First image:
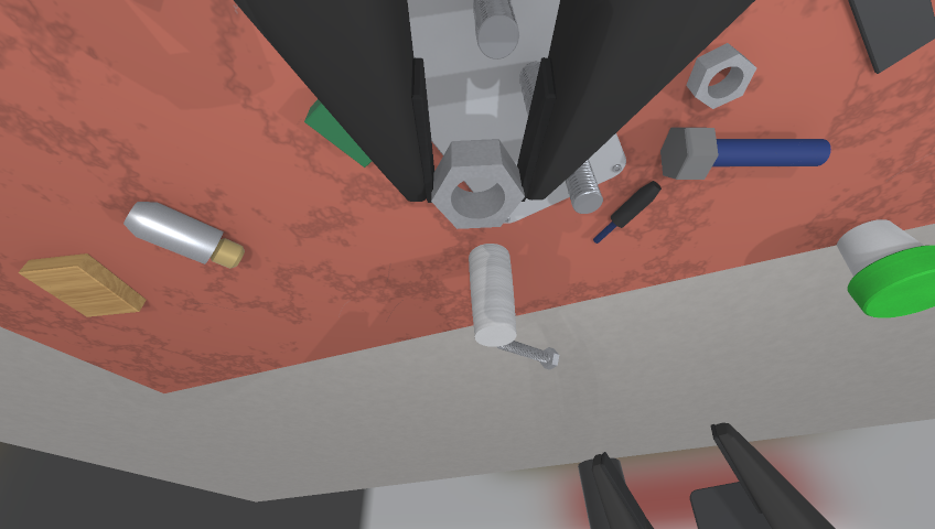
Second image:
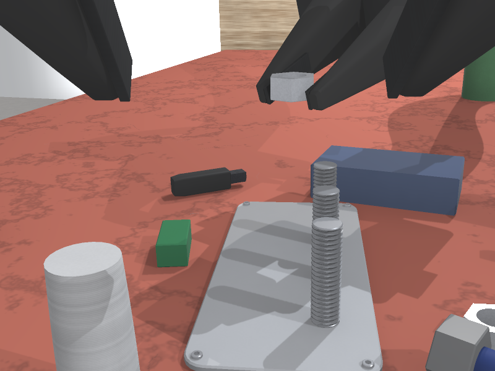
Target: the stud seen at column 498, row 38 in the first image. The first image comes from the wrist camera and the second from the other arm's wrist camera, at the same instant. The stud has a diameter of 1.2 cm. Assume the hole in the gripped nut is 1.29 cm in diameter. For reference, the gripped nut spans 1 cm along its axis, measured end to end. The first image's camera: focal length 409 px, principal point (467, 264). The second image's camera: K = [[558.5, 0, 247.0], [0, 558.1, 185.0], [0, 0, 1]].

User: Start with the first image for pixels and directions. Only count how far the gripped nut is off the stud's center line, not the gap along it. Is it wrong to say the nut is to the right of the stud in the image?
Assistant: Yes
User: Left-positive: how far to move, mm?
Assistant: -9.8 mm
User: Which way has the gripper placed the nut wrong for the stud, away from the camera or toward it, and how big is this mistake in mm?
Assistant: Away from the camera, 16.8 mm.
